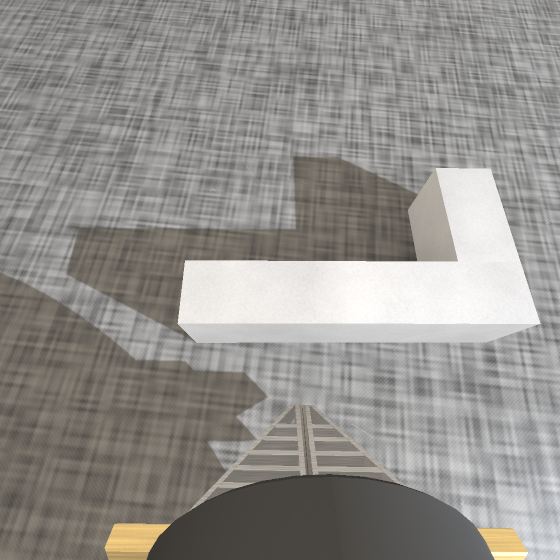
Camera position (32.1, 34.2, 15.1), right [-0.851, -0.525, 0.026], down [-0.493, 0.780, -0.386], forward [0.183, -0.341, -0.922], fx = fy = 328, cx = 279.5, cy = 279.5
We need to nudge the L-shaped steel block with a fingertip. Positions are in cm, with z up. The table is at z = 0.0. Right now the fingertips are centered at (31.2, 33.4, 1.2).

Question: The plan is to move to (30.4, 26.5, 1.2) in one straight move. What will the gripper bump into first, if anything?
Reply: The L-shaped steel block
